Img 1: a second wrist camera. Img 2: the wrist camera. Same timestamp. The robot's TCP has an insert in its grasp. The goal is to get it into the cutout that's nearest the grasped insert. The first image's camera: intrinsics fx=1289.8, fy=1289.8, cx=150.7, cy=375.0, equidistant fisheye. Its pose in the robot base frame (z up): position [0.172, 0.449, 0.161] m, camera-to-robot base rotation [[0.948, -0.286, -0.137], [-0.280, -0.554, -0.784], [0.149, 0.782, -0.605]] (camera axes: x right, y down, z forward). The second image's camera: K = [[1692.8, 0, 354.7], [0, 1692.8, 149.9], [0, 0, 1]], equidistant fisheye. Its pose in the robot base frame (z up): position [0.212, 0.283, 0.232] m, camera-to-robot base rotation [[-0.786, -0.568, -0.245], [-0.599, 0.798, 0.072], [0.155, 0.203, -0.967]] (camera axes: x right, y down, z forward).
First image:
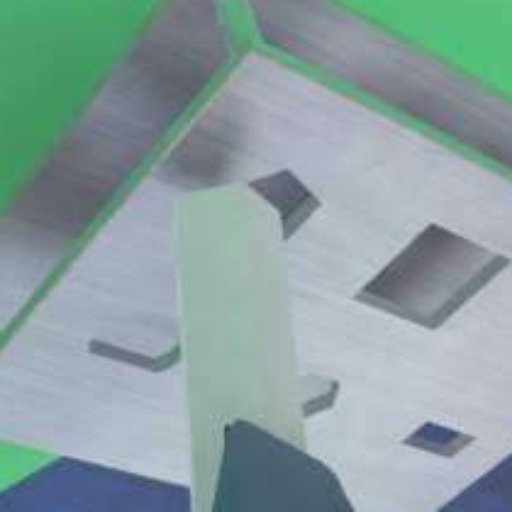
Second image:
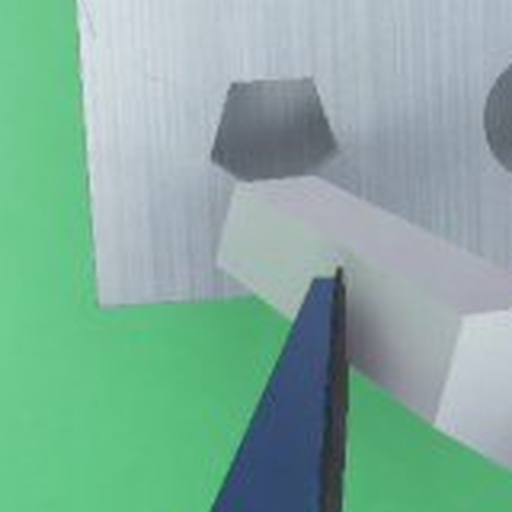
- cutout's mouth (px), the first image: (267, 210)
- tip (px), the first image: (221, 214)
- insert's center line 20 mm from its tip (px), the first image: (232, 334)
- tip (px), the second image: (277, 234)
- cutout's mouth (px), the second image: (274, 135)
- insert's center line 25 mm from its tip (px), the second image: (350, 280)
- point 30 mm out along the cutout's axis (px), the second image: (303, 189)
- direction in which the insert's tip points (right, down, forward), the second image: [-0.36, -0.15, 0.92]
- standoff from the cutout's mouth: 6.6 mm
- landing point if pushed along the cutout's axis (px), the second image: (271, 221)
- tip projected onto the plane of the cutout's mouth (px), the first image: (213, 183)

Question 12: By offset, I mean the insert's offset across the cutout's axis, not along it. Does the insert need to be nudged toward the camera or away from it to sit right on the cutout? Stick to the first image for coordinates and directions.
Away from it

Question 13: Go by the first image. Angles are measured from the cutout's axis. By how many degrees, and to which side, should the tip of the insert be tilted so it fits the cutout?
8° to the left

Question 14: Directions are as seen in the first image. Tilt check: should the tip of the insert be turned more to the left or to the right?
left

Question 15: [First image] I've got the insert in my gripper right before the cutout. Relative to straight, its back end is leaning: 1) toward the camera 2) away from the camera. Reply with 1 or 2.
2

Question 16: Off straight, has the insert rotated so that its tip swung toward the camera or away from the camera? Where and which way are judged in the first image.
Toward the camera
